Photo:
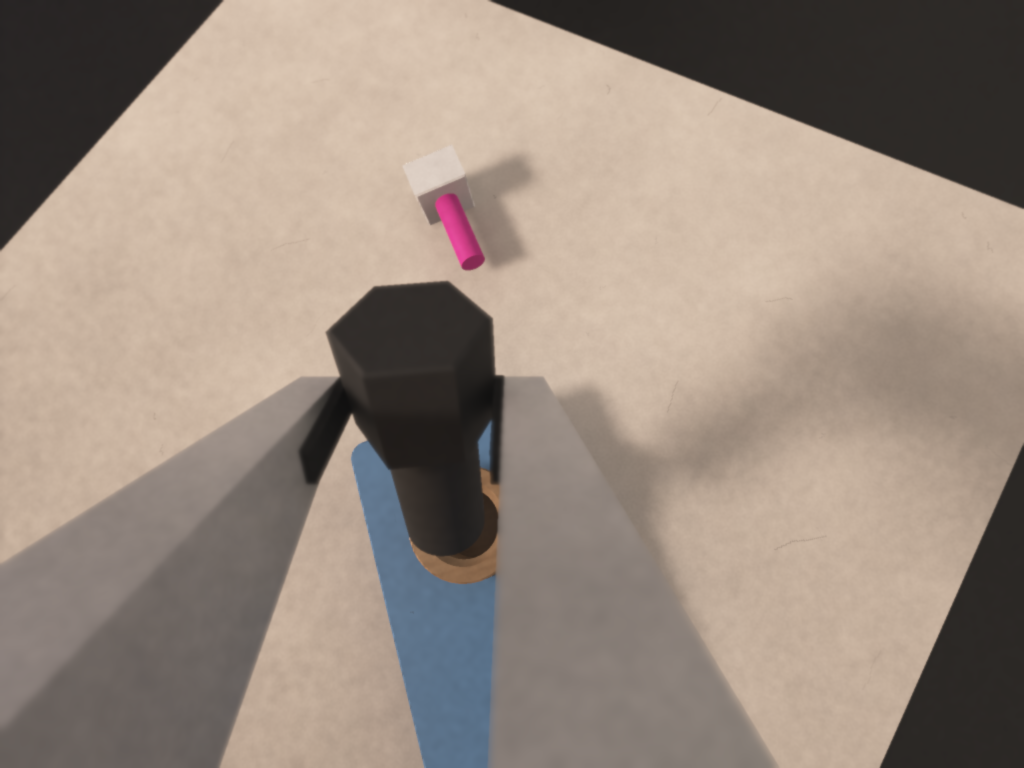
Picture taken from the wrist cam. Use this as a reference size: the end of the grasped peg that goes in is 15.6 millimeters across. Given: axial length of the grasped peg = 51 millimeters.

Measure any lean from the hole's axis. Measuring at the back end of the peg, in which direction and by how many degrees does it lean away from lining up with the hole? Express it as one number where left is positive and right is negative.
-5.0°
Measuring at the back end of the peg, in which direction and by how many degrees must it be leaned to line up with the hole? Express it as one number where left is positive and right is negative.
+5.0°
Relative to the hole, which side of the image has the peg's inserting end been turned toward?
Left
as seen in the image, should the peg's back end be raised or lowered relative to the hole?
it should be lowered.
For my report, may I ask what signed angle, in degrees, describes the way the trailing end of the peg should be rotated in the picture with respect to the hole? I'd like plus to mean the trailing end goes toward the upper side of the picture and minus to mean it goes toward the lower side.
-29.5°
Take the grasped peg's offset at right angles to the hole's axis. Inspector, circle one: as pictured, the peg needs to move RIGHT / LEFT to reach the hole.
Right
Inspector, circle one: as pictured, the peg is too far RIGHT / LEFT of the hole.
Left
